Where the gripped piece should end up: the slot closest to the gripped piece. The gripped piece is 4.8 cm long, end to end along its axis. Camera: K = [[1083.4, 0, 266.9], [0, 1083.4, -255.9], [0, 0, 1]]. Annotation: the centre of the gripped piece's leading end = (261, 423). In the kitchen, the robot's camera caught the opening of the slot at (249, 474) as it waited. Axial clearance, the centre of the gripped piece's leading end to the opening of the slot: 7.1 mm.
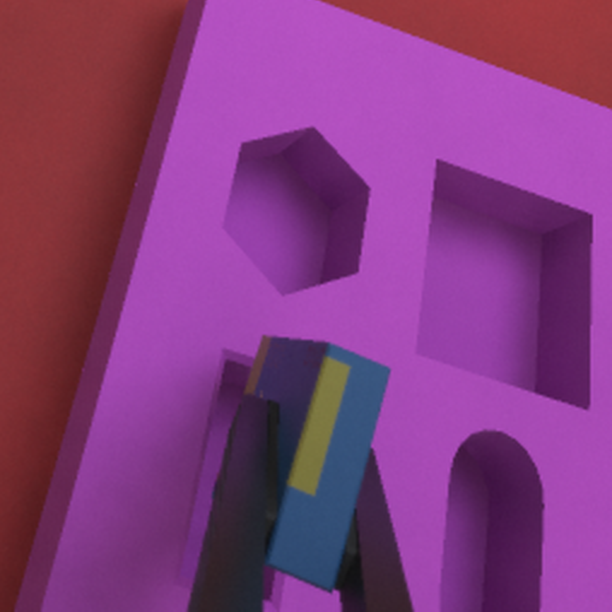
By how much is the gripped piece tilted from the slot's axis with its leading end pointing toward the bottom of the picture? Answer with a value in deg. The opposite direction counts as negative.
-7
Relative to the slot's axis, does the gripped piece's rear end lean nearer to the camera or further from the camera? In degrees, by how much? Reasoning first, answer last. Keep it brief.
Leading end at (261, 423)
30 mm back along its center line: (299, 444)
If it were straight, that would be at (342, 403)
The difference has a component of 46.2 px nearer to the camera
At about 7.61 px/mm, that's 46.2 / 7.61 = 6.1 mm
Its rear end leans asin(6.1 / 30) = 12° that way, so its leading end points further from the camera
Answer: 12° nearer
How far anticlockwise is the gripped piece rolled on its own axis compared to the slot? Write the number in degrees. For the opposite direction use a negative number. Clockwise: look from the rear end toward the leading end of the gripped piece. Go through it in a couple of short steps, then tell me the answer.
Across its leading end, its midline runs from (235, 506) to (285, 344)
Matched to the slot, that would run from (241, 509) to (279, 342)
So it's rolled about 5° clockwise
Answer: -5
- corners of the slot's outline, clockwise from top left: (227, 357), (308, 383), (273, 602), (182, 576)
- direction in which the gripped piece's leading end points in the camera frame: [-0.16, 0.46, 0.87]
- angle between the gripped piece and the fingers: 28°
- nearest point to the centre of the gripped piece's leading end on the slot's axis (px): (265, 471)
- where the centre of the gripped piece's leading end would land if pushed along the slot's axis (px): (245, 427)
